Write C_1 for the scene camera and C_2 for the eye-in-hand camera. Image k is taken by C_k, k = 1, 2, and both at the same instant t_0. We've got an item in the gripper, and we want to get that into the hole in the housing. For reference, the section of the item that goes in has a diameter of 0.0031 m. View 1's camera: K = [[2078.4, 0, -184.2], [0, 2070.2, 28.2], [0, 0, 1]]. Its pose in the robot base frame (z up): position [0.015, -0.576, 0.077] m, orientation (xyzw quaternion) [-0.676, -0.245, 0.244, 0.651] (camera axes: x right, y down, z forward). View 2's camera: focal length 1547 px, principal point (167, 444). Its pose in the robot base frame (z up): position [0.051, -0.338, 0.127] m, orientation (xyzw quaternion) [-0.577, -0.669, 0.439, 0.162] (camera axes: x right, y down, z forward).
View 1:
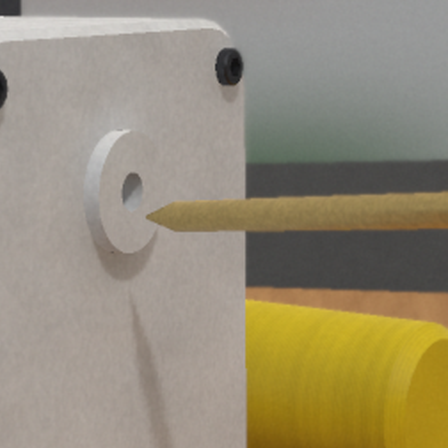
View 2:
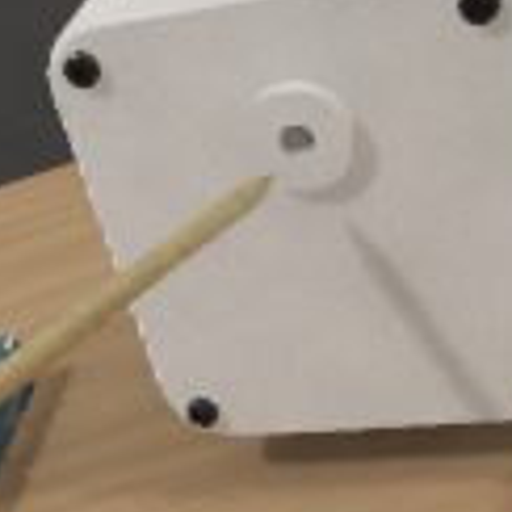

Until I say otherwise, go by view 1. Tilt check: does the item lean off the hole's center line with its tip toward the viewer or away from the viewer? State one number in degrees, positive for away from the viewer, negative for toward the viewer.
+19

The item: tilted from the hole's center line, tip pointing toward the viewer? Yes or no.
No

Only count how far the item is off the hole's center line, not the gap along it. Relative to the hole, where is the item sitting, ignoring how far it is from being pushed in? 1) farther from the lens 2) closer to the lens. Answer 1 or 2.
2

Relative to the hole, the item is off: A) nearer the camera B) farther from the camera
A

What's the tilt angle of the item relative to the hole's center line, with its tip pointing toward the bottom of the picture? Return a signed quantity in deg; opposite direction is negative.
+4
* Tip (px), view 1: (147, 217)
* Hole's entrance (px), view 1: (132, 191)
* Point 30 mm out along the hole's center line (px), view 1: (406, 212)
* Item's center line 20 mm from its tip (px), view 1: (286, 214)
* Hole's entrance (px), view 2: (297, 141)
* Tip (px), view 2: (274, 175)
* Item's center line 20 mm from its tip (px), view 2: (170, 254)
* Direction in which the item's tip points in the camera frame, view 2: [0.59, -0.52, 0.62]
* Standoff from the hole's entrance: 3 mm
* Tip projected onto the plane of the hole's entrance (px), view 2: (281, 160)
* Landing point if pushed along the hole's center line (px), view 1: (119, 214)

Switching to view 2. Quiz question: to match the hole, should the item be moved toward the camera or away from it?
Toward it
